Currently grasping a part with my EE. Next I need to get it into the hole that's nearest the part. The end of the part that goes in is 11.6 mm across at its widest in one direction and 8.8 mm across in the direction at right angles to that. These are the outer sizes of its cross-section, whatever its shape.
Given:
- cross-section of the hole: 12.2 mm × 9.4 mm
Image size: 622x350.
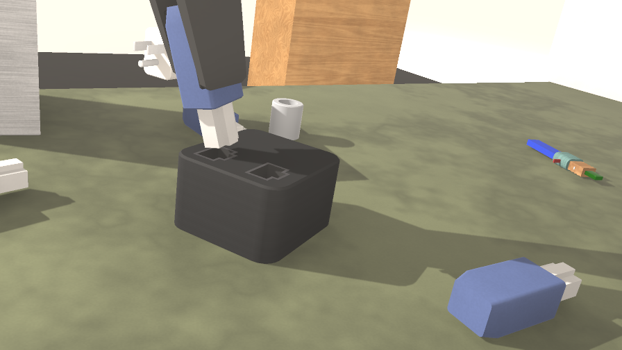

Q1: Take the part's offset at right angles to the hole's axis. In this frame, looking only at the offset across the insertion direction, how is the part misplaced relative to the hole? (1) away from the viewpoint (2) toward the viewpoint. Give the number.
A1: 1

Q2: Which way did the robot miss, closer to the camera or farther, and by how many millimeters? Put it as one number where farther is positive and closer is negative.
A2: +2.4 mm

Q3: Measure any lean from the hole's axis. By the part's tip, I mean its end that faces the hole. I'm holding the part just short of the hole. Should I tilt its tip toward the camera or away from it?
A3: Away from the camera.

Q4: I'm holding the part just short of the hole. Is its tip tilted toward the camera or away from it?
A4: Toward the camera.

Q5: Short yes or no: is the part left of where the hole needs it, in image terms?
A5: No

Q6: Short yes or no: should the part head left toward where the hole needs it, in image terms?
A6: Yes

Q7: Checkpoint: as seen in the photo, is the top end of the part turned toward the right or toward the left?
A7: left

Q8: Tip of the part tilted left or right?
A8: Right

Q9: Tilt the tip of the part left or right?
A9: Left
